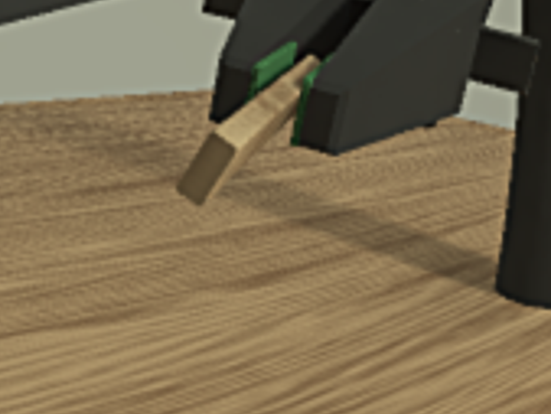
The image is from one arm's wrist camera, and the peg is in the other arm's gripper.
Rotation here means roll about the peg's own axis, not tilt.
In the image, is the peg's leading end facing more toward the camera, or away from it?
toward
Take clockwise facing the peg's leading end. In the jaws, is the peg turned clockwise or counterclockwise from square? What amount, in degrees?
clockwise, 20°
